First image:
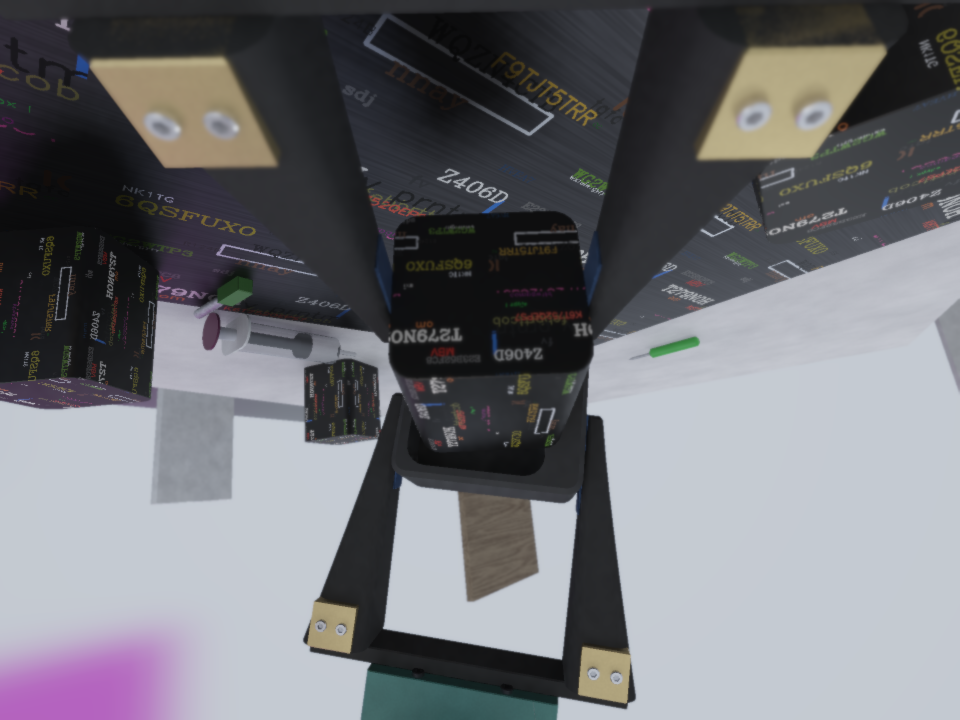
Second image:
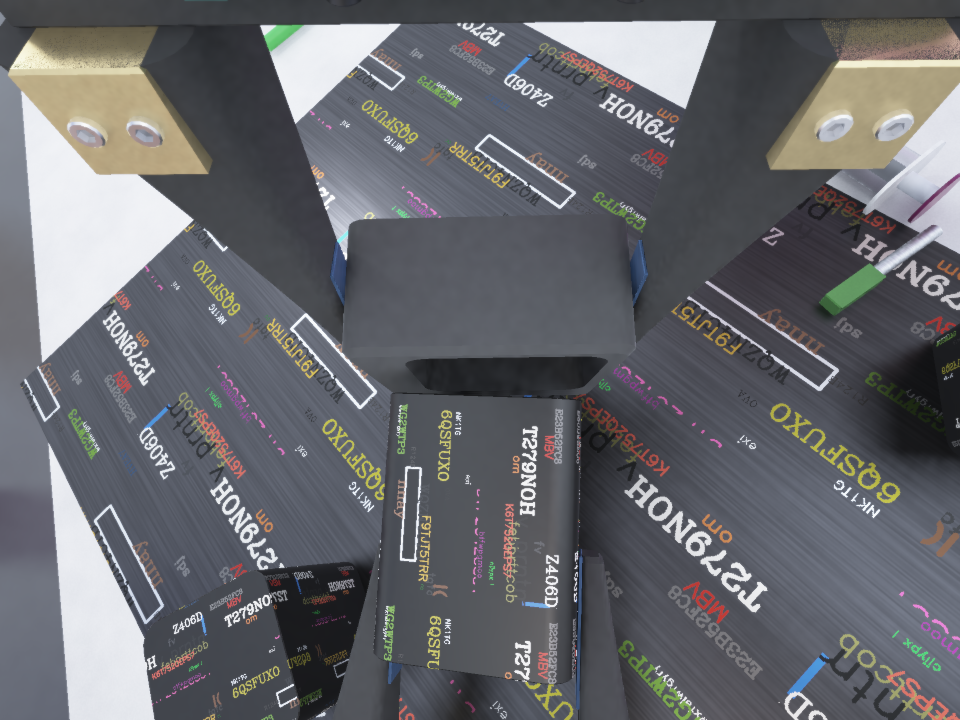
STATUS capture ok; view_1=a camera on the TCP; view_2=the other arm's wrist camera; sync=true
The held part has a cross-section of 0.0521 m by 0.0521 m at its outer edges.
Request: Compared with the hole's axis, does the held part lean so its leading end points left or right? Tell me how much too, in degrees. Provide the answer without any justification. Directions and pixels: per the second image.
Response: right, 3.2°

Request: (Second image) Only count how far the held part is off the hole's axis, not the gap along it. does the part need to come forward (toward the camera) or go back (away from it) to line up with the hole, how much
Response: forward, 5.7 mm

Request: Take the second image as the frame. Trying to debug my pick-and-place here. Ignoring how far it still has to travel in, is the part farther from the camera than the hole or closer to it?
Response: Farther

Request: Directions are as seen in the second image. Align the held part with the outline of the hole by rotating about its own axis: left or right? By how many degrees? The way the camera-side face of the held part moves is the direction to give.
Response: right, 9.2°

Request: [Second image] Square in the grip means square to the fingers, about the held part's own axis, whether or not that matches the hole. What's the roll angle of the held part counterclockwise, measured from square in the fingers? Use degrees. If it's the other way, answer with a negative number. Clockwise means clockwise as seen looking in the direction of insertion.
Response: 1.6

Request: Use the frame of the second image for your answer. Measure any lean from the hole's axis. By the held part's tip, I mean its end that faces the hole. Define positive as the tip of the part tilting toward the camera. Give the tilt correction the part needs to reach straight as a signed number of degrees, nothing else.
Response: -4.9

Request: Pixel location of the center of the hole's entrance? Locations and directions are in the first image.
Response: (481, 402)

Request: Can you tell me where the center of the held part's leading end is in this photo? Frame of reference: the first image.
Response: (489, 384)

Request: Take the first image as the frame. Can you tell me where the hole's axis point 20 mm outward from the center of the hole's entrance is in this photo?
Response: (476, 387)

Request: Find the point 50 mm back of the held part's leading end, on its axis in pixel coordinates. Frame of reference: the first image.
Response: (488, 319)

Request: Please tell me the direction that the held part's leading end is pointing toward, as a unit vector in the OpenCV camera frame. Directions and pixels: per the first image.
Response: [0.01, 0.43, 0.90]

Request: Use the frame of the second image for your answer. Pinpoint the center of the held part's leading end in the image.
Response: (495, 400)

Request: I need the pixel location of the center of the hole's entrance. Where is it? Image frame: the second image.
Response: (505, 376)

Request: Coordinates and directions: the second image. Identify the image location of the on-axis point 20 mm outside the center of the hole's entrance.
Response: (506, 444)

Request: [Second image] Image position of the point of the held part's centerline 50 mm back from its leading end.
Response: (487, 570)

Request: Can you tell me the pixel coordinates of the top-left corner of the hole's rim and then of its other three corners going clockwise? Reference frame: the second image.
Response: (399, 359), (614, 356), (580, 389), (428, 391)

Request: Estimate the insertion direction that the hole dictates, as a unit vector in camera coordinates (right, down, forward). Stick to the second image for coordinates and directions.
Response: [-0.01, -0.98, 0.21]

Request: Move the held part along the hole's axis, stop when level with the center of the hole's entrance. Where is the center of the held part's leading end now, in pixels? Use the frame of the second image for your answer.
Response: (494, 380)

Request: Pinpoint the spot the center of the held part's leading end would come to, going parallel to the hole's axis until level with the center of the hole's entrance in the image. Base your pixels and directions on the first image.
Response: (490, 389)
